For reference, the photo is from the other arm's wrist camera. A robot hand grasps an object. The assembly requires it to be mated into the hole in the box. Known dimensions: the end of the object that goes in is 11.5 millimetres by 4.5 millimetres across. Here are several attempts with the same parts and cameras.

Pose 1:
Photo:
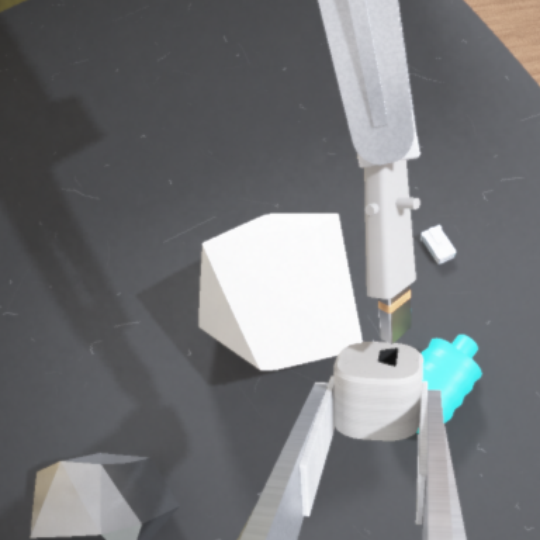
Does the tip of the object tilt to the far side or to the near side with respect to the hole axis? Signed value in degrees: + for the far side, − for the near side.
3.4

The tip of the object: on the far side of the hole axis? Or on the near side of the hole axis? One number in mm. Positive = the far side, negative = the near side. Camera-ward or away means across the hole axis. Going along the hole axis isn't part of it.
1

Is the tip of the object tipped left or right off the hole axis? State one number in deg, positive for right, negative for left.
5.0

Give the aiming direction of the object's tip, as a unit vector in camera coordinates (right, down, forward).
[0.04, 0.92, 0.38]

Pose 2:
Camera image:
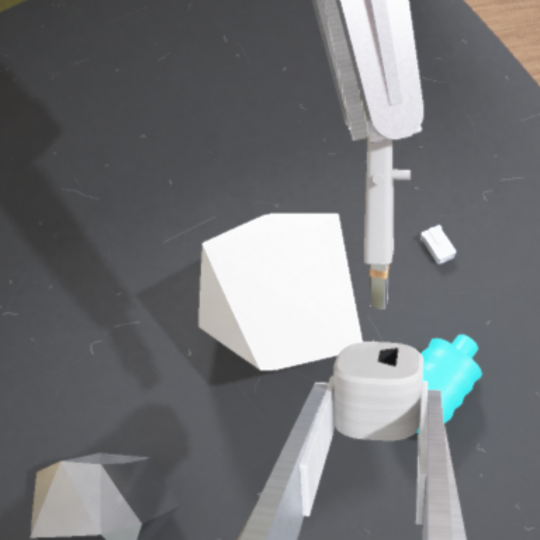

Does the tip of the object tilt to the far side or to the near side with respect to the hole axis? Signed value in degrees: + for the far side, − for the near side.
1.3

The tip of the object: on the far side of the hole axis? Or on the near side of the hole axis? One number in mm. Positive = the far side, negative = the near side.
10

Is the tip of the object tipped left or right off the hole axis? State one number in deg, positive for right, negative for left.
1.5

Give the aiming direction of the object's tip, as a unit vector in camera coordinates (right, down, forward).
[-0.02, 0.94, 0.35]

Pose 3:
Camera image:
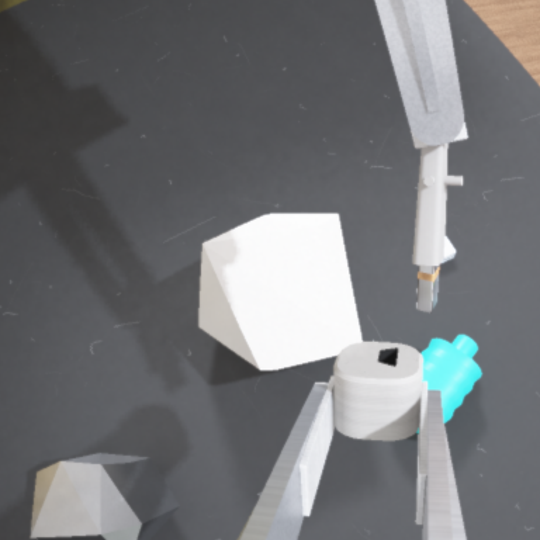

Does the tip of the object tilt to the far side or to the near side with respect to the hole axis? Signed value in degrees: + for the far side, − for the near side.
-3.0

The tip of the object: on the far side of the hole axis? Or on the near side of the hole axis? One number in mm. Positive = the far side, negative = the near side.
11

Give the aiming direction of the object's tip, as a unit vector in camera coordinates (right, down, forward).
[-0.05, 0.96, 0.28]

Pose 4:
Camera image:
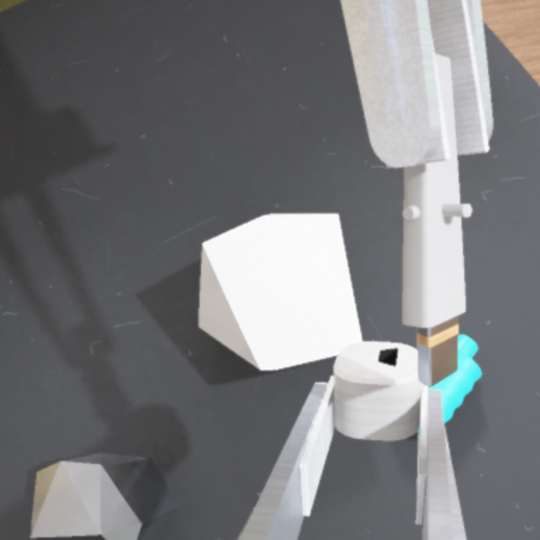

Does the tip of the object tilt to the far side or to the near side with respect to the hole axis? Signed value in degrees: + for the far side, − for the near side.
-5.3

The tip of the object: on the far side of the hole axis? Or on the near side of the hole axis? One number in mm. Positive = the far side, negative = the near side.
-28

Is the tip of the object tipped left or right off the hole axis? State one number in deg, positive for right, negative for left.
4.5

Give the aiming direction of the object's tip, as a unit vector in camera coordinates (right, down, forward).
[0.03, 0.97, 0.24]
